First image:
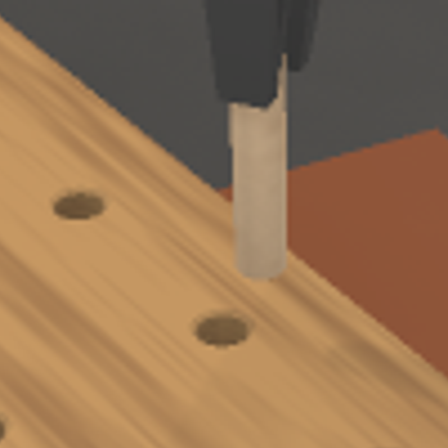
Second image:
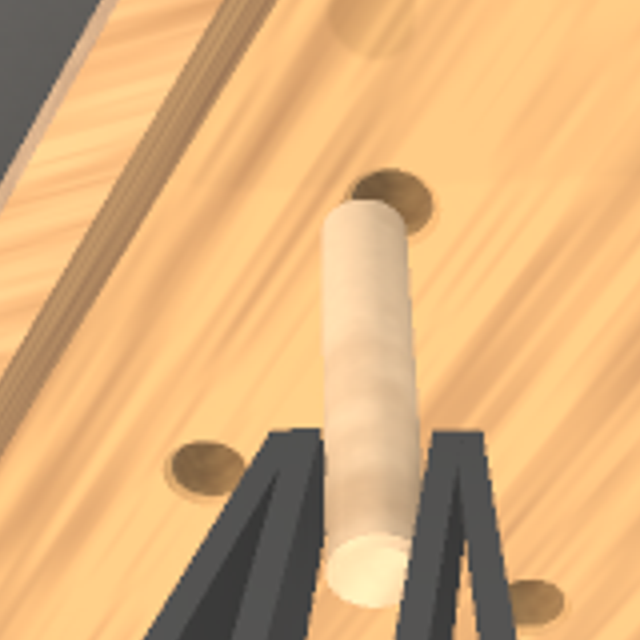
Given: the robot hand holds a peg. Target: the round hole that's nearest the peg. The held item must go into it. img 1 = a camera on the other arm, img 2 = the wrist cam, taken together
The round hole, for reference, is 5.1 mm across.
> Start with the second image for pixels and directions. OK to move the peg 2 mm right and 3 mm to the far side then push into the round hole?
Not yet. Tilt the peg's back end 5° left, pivoting on its tip. Then make that move, and slide it straight in.
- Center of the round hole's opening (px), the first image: (222, 327)
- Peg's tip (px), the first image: (261, 266)
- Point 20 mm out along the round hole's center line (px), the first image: (223, 149)
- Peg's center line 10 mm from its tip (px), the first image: (259, 182)
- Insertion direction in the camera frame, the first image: [-0.08, 0.88, 0.46]
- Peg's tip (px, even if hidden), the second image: (364, 229)
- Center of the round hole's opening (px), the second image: (391, 208)
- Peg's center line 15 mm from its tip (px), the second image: (370, 390)
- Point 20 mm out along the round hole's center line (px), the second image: (374, 414)
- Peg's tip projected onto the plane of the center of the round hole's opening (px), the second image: (371, 162)
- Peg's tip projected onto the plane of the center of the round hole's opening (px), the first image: (260, 329)
